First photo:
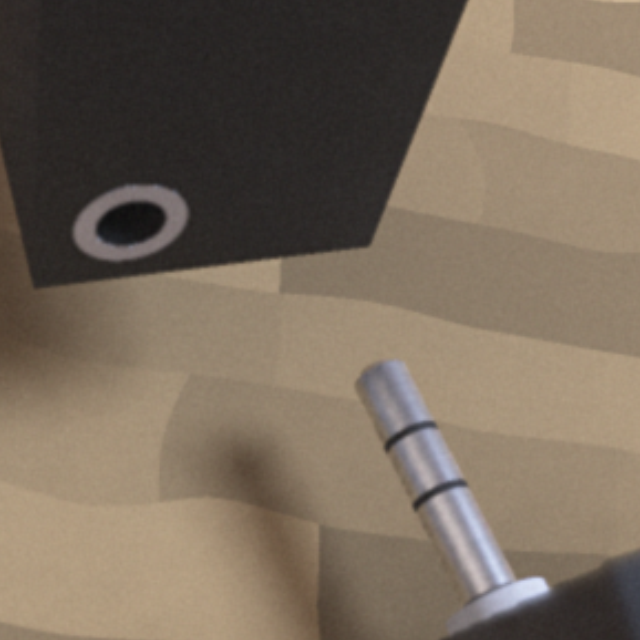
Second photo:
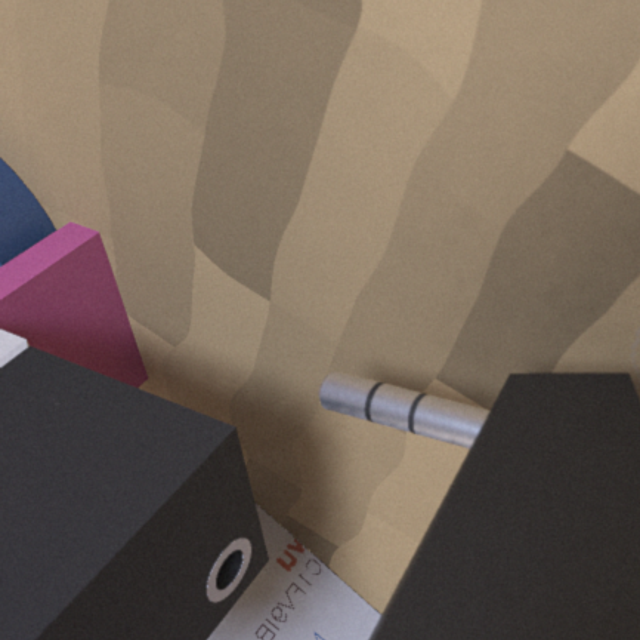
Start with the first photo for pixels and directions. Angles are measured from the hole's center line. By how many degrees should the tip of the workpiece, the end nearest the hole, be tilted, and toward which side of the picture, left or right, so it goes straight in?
7° to the right

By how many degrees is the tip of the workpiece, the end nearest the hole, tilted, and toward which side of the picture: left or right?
7° to the left

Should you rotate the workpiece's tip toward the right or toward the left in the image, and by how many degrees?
Toward the right, 7°

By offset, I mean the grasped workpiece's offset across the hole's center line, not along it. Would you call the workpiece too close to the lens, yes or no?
No

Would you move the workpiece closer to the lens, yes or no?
Yes

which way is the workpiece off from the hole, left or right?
right

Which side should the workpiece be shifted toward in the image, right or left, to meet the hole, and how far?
Left, 19.7 mm

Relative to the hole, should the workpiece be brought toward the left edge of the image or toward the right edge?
It should be brought toward the left edge.

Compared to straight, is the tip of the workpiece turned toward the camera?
Yes

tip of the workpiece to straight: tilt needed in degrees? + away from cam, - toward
+3°
